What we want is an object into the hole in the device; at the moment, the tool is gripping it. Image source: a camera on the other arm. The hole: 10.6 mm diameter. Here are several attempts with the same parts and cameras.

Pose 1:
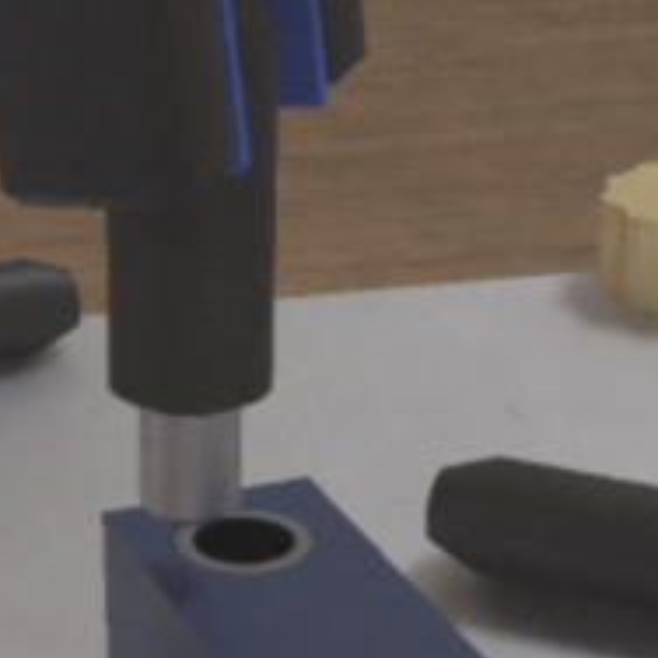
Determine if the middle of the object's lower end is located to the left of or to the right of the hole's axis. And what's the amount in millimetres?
5 mm left
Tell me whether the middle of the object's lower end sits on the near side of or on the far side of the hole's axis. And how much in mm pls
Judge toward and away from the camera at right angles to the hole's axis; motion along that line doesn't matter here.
5 mm to the near side
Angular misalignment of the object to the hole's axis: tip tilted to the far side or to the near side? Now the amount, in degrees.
2 degrees to the near side
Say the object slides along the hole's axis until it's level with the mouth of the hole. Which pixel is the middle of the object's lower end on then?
[190, 562]

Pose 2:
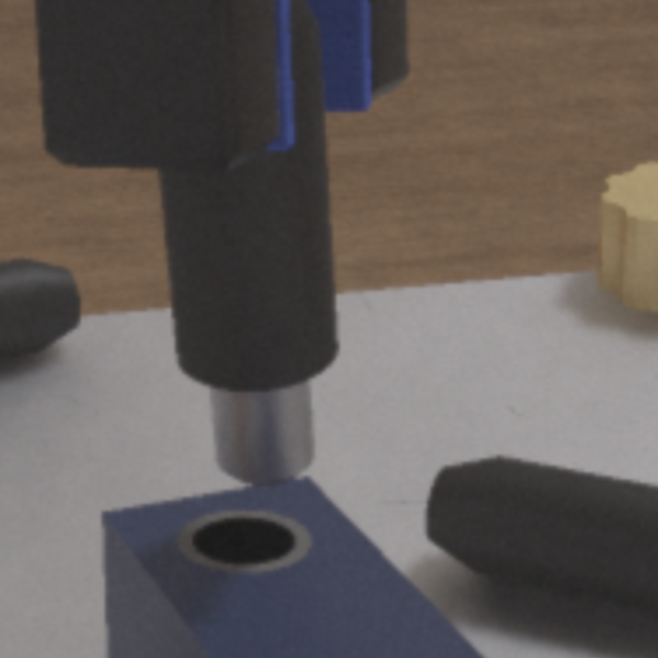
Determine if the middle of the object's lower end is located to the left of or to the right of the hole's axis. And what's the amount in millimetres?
2 mm right
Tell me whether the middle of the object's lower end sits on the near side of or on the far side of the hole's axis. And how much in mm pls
5 mm to the far side
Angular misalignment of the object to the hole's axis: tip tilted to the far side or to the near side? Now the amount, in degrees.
6 degrees to the far side
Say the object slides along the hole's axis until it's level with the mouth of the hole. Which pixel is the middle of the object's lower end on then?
[266, 519]

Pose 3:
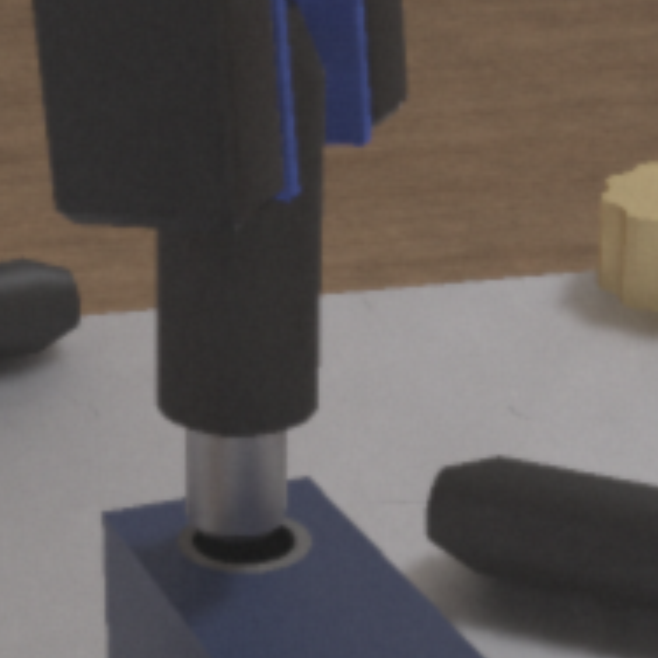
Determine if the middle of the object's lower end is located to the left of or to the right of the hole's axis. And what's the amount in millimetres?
1 mm left
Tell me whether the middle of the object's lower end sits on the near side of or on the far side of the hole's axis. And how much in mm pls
1 mm to the far side
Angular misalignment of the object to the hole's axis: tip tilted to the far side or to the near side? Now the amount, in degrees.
1 degree to the near side
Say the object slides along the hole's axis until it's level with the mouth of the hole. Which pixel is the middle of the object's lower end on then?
[235, 535]

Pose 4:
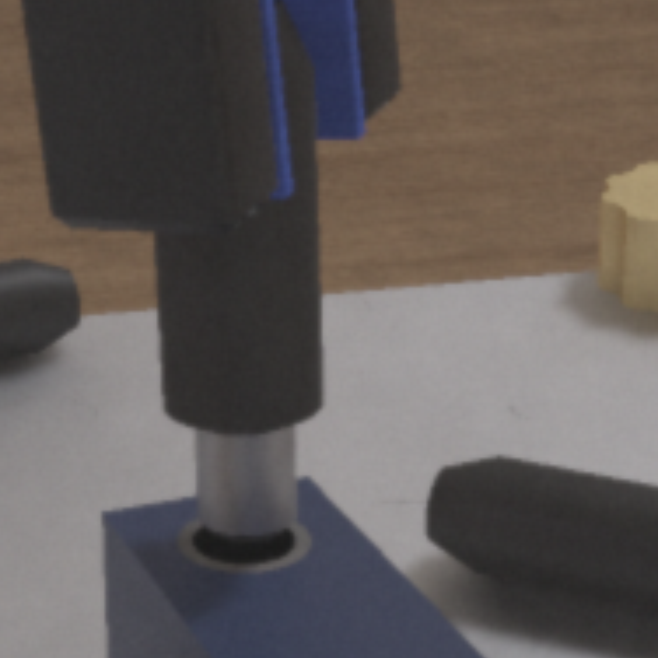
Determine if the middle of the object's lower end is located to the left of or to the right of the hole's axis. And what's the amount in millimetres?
0 mm
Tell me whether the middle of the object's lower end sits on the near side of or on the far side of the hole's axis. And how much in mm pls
1 mm to the far side
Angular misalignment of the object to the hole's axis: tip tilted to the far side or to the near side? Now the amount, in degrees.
3 degrees to the near side
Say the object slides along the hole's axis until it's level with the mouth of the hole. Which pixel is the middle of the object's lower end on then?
[248, 534]

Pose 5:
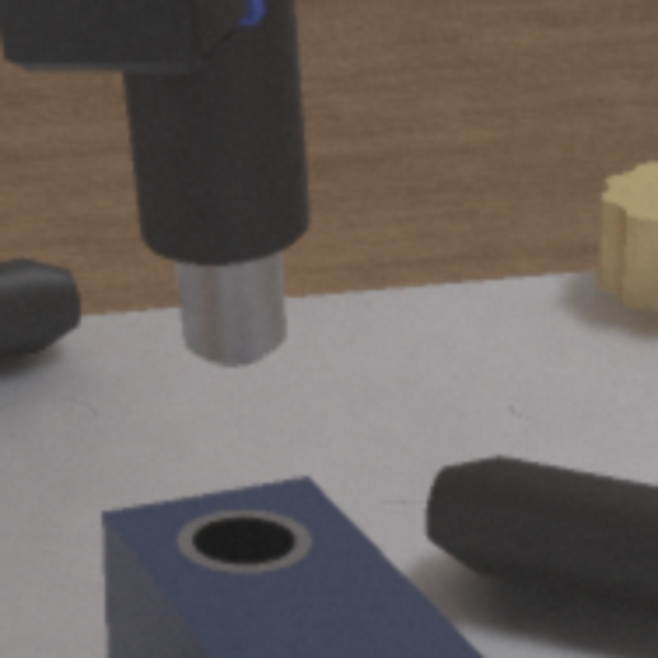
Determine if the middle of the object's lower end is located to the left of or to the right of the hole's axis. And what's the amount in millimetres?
1 mm left
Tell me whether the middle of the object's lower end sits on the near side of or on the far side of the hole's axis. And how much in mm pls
1 mm to the near side
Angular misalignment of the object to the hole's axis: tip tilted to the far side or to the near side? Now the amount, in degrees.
8 degrees to the far side
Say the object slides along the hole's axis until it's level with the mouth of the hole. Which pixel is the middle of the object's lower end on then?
[238, 547]

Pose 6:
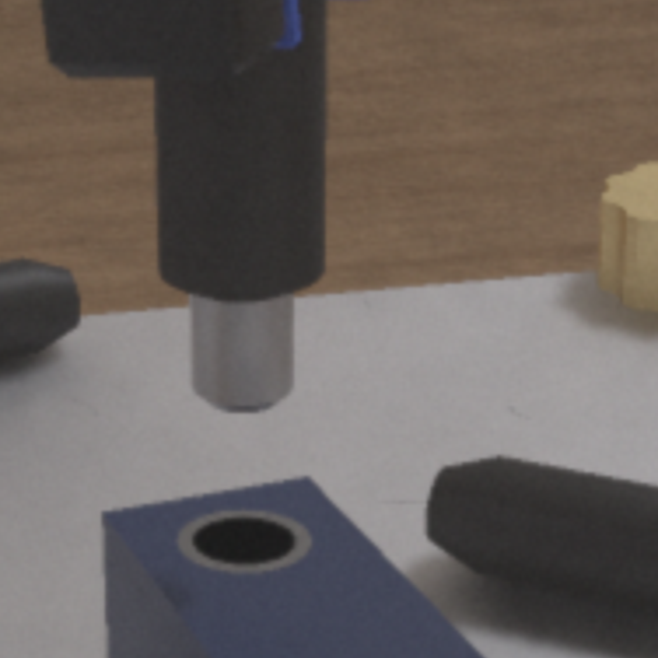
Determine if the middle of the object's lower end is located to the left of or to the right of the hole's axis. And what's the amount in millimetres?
0 mm
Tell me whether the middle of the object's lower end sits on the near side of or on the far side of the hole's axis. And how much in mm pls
0 mm
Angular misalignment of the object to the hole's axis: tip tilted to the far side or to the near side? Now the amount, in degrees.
0 degrees
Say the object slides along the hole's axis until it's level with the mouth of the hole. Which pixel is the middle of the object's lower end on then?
[244, 540]

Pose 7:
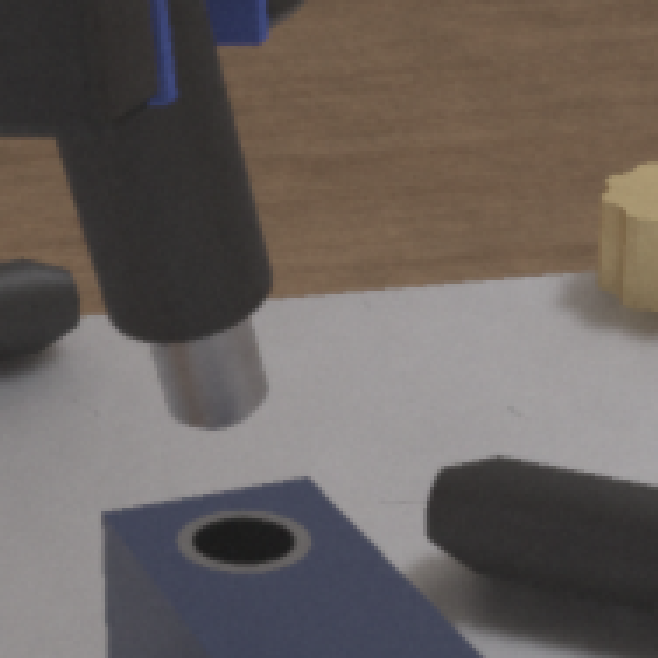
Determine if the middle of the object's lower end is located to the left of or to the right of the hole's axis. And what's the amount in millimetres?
2 mm left
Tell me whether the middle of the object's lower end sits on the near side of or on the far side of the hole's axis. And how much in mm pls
4 mm to the near side
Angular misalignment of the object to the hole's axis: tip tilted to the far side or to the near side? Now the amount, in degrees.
12 degrees to the far side
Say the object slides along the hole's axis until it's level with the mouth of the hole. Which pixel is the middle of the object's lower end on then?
[223, 560]

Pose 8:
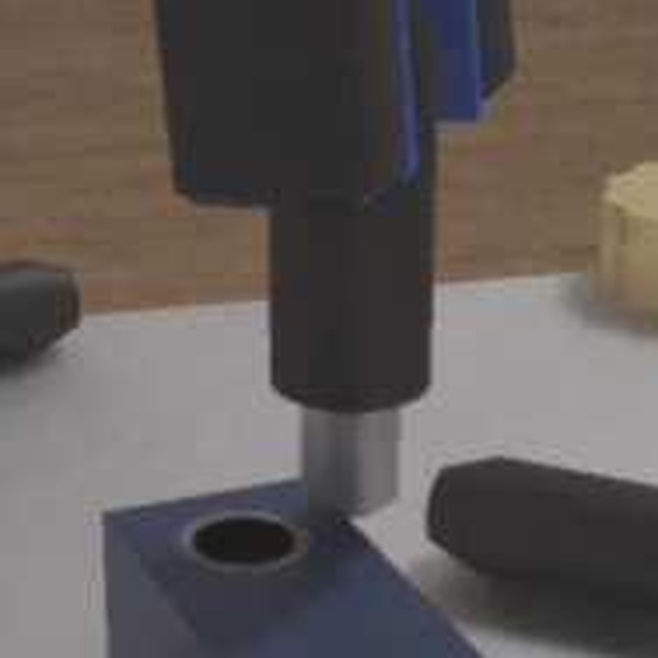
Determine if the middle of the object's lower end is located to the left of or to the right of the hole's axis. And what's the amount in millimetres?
11 mm right
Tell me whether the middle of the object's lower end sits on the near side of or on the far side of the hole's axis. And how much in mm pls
6 mm to the far side
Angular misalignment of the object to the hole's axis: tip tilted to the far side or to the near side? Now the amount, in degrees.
0 degrees
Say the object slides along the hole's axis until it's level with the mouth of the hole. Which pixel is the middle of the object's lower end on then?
[348, 517]
